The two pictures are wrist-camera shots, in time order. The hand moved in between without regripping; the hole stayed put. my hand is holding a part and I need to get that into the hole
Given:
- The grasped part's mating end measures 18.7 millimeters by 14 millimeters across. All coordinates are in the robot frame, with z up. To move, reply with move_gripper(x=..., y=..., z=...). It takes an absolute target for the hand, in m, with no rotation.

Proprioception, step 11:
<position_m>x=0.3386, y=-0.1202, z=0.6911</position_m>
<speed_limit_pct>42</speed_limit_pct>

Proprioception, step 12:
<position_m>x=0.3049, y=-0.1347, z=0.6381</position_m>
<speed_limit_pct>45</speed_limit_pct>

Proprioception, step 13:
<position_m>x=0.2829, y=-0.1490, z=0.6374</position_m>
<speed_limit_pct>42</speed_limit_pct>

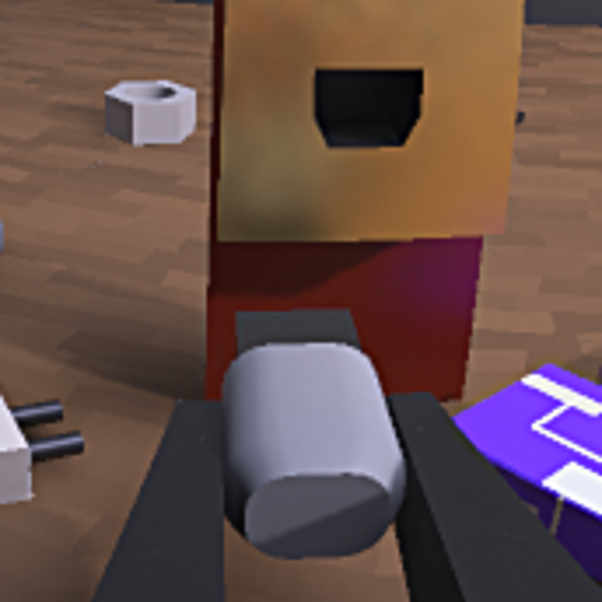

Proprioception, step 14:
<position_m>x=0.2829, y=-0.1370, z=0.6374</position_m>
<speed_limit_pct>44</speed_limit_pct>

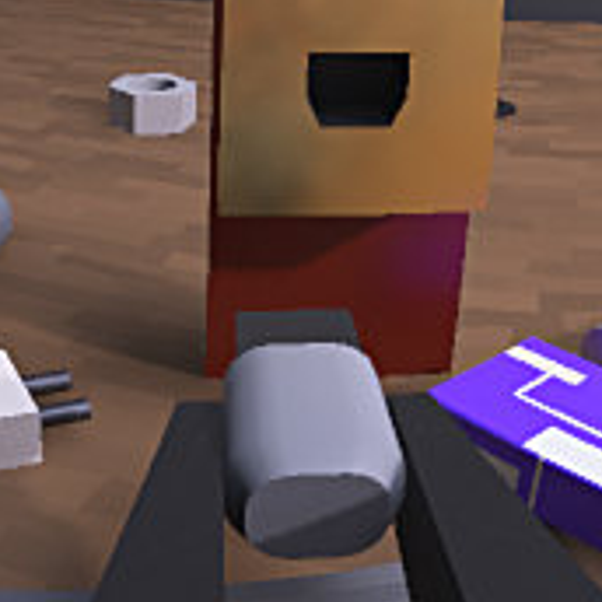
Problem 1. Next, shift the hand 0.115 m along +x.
move_gripper(x=0.3979, y=-0.1370, z=0.6374)
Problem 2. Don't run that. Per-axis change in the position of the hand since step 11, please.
x=-0.0557, y=-0.0168, z=-0.0537
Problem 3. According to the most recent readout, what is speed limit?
44%
